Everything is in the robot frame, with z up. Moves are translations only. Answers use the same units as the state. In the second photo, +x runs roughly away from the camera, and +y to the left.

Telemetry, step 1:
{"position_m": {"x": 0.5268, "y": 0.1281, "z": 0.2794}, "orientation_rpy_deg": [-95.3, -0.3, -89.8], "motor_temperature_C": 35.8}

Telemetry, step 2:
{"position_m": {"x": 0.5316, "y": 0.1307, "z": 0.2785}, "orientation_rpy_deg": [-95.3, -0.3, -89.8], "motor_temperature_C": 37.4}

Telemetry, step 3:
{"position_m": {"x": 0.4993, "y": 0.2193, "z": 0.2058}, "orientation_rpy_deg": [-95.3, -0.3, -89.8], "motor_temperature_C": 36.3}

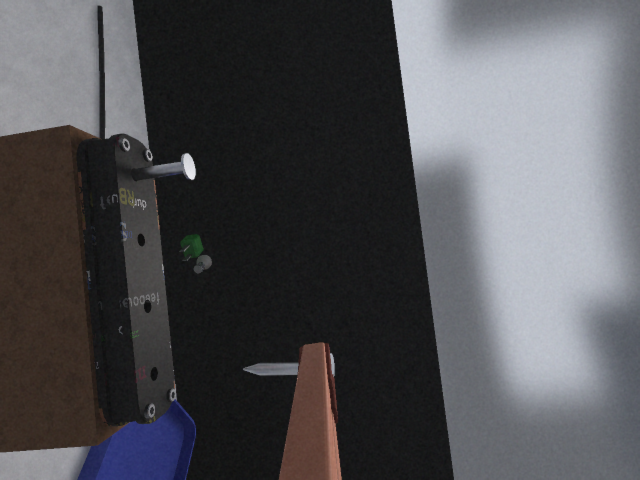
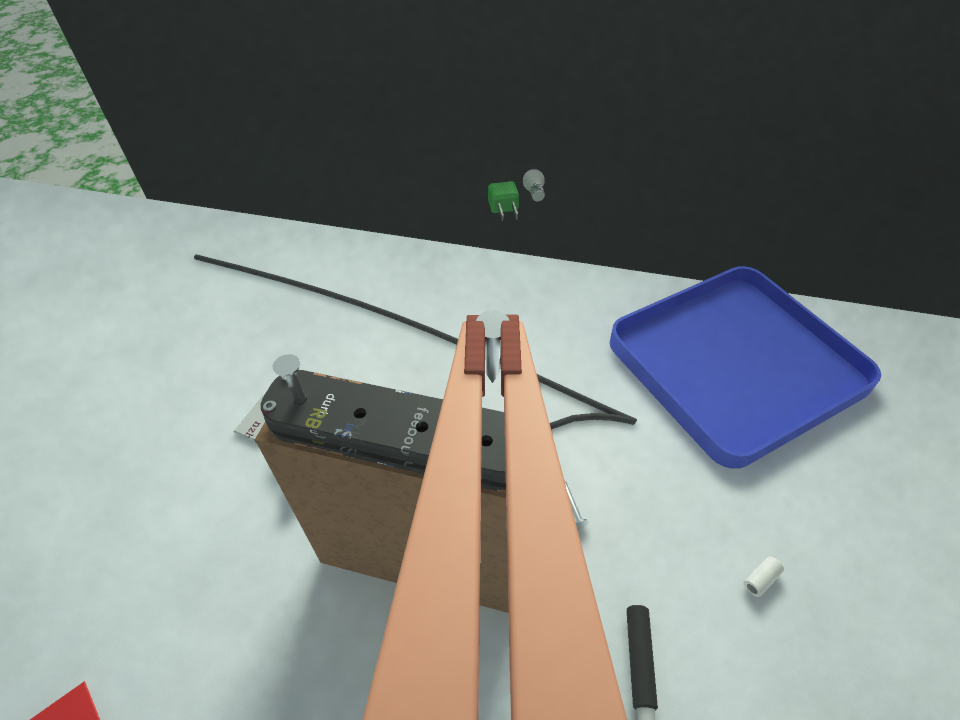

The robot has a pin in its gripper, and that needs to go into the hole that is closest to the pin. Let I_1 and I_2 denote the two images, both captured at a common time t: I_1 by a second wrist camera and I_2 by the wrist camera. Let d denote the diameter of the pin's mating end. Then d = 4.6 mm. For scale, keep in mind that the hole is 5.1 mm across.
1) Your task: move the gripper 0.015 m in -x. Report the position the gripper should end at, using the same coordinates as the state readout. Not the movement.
{"x": 0.4843, "y": 0.2193, "z": 0.2058}
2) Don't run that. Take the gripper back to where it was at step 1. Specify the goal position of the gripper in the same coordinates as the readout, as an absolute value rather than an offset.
{"x": 0.5268, "y": 0.1281, "z": 0.2794}
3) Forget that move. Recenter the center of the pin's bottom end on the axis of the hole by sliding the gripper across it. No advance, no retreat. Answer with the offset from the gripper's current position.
{"x": -0.0015, "y": 0.0023, "z": 0.0000}
